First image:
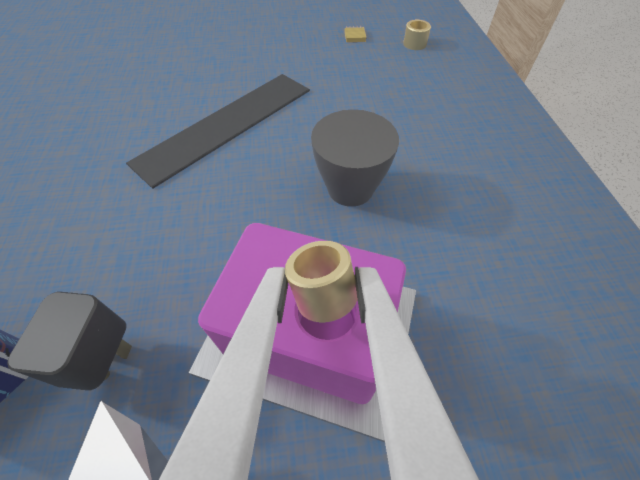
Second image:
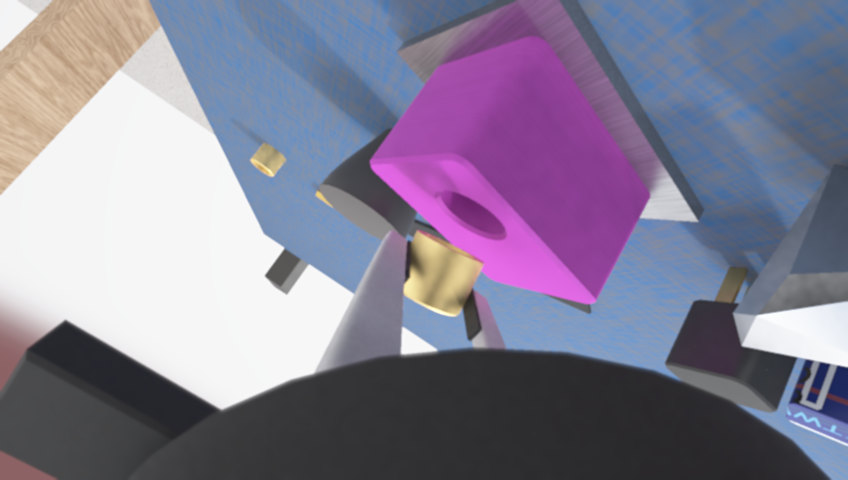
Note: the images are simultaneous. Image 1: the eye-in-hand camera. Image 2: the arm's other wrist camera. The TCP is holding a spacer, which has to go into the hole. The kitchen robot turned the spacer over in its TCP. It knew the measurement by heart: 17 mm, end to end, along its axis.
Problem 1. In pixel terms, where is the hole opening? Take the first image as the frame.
[327, 309]
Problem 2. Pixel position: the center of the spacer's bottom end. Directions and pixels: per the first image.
[327, 297]
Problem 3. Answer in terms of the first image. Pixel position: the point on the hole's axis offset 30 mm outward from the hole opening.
[327, 270]
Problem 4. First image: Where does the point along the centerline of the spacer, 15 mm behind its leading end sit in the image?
[318, 266]
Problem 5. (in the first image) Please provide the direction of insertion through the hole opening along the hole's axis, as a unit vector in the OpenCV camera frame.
[0.00, 0.58, 0.82]
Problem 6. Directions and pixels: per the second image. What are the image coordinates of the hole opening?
[470, 216]
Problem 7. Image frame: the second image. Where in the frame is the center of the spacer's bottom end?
[450, 246]
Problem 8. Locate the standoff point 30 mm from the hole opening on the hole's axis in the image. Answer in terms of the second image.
[416, 301]
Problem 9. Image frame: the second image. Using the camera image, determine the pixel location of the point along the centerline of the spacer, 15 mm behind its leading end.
[428, 292]
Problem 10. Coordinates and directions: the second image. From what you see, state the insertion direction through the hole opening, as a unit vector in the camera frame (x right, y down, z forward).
[0.53, -0.81, 0.26]
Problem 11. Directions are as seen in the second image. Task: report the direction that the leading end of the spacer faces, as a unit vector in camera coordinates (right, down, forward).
[0.44, -0.90, -0.08]
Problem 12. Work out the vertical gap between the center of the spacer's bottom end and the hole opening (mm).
11.0 mm
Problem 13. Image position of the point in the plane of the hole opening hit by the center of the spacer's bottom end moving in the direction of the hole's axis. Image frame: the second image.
[470, 216]
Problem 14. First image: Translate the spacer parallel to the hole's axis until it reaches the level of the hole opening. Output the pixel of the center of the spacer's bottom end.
[327, 309]
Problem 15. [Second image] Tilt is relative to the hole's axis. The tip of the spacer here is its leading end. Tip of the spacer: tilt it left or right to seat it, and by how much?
Right by 6°
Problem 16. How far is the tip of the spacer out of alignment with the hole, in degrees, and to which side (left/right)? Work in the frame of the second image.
6 degrees, left
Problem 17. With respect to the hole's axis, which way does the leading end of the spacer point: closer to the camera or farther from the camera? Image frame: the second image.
closer
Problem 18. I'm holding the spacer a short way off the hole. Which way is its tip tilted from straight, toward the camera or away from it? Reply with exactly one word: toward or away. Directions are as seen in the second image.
toward
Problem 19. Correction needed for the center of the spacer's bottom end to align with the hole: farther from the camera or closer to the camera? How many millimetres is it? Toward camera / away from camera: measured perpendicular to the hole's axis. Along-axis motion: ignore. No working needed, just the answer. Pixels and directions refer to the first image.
0.0 mm
